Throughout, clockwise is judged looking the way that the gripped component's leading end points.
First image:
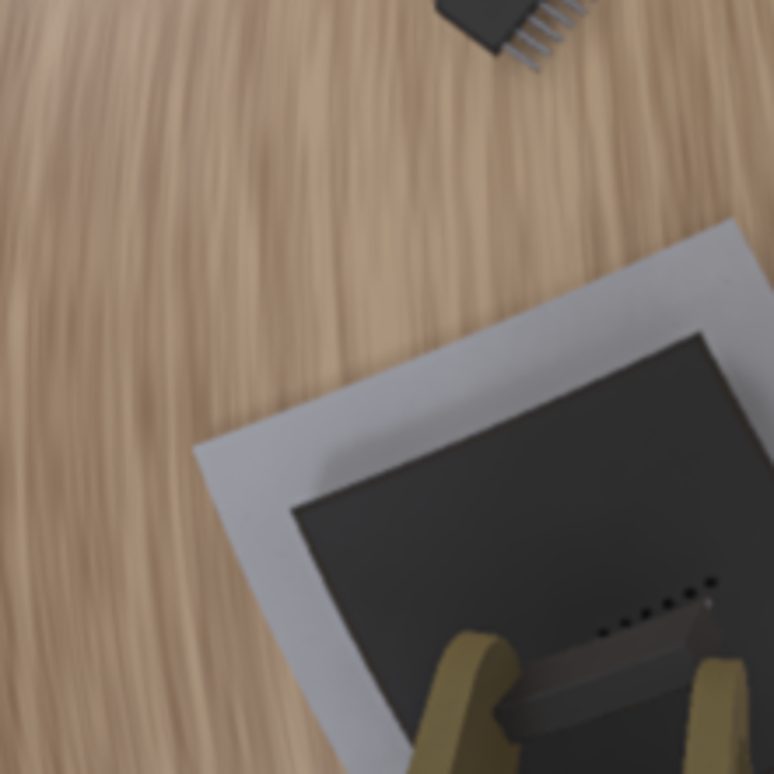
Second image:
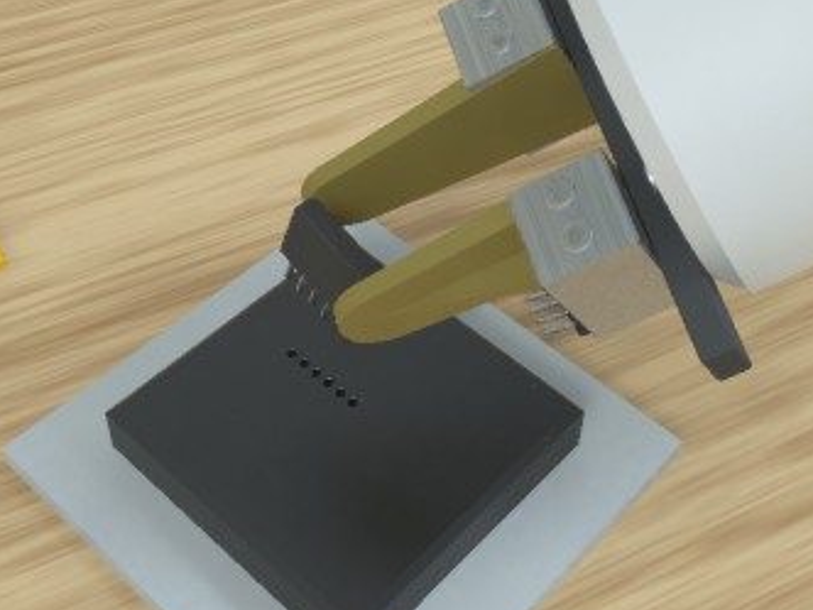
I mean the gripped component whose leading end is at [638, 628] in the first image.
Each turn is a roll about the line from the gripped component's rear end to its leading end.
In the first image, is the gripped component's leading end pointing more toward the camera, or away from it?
away

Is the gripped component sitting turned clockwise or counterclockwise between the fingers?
counterclockwise

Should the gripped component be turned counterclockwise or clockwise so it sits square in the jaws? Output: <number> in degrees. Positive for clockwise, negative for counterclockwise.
+27.1
